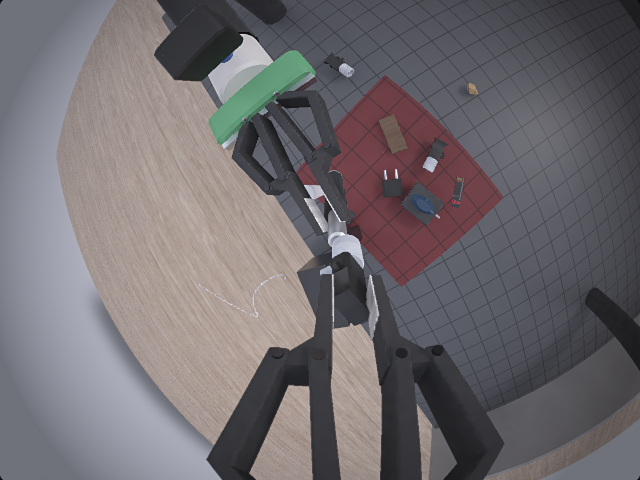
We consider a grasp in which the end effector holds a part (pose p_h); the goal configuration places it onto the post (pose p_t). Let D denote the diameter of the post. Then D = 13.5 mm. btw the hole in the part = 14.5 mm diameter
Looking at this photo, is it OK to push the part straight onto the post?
No. Shift the part 5.1 mm left and 3.1 mm towards the camera. Then guide it straight on.
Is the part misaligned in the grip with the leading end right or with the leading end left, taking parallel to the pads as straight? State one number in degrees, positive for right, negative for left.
0
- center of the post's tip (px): (338,241)
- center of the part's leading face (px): (346,246)
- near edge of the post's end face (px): (337,235)
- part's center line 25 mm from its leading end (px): (348,270)
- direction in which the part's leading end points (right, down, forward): [0.03, -0.54, 0.84]
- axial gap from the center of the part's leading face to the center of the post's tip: 2.0 mm
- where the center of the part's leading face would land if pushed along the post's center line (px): (345,245)
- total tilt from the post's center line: 1 deg
